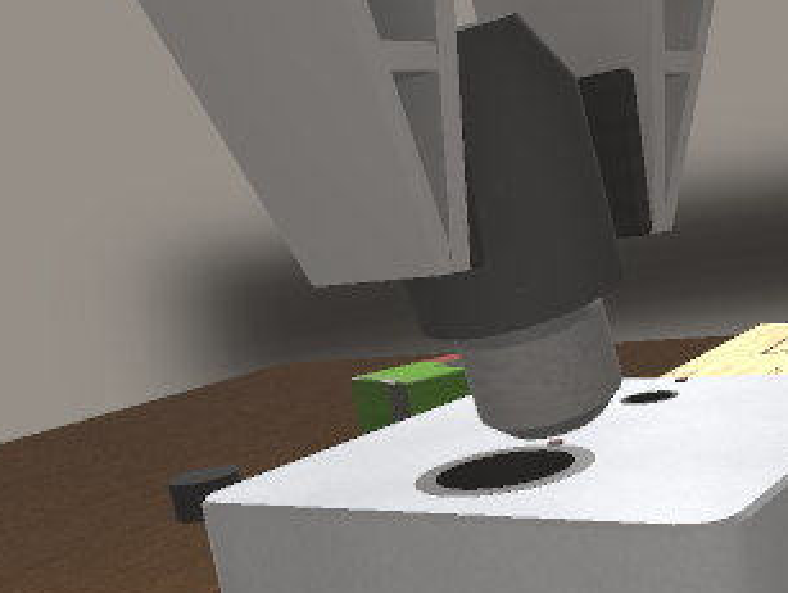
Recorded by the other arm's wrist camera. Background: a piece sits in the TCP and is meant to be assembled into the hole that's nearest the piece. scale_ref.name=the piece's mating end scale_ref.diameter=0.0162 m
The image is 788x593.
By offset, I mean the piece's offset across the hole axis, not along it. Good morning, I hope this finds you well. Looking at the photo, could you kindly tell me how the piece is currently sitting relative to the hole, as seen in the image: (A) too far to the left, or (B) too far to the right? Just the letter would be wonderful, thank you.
B

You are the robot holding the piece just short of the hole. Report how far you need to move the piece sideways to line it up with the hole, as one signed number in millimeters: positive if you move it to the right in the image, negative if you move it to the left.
-6.7 mm

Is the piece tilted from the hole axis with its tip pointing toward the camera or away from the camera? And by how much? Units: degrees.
Away, 11°

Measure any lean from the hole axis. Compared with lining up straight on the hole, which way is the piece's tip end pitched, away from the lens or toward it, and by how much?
Away from the lens, 11°

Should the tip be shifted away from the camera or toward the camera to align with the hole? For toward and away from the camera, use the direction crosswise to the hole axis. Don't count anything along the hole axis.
Away

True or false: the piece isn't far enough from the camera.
True

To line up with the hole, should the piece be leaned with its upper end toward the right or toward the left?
Its upper end should be leaned toward the right.

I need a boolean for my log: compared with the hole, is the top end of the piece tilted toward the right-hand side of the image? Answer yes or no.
no
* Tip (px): (556, 415)
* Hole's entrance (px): (505, 469)
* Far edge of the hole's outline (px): (504, 453)
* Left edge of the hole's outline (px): (435, 479)
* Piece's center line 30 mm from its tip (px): (476, 146)
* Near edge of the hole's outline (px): (506, 487)
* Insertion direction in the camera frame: [0.13, 0.97, 0.21]
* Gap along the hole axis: 7.6 mm
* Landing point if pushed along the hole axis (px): (566, 481)
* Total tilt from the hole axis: 13°
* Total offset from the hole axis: 12.1 mm
